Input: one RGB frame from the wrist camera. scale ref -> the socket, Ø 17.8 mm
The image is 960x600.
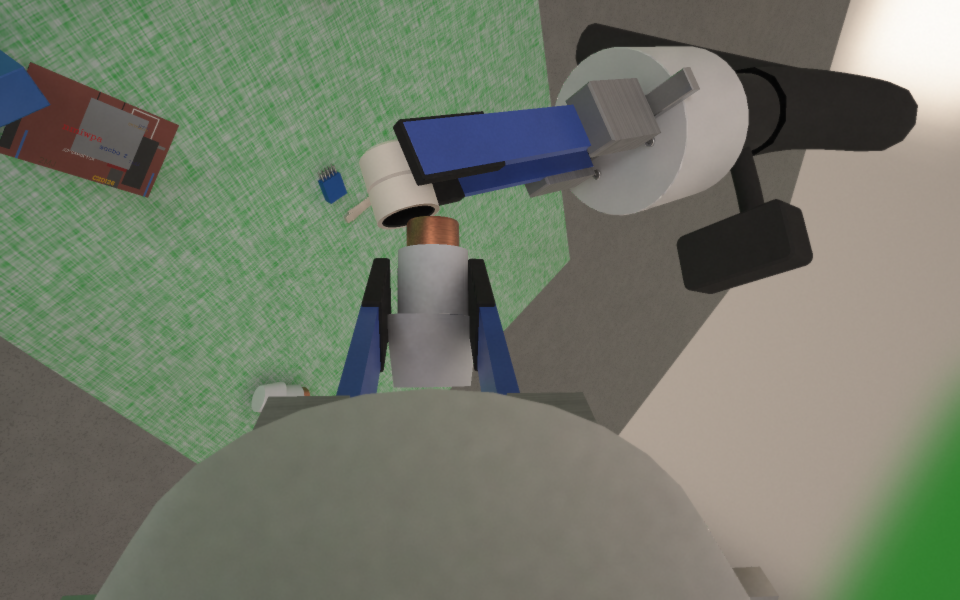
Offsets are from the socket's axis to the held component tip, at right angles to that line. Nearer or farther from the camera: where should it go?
farther

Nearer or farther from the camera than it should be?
nearer

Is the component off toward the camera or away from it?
toward

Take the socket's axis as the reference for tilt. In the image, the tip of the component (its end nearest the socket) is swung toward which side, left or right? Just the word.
right

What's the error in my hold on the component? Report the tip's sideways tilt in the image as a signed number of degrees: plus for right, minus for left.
17°

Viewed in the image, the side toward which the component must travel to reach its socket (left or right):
Left
